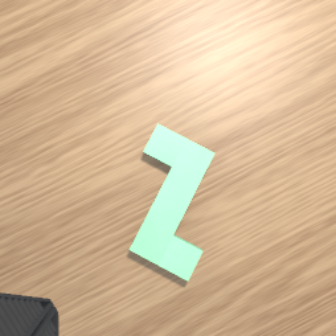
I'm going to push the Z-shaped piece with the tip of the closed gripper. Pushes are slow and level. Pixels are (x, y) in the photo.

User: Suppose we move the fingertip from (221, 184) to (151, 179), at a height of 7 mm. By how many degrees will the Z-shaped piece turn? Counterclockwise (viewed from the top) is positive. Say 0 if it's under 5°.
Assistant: 41
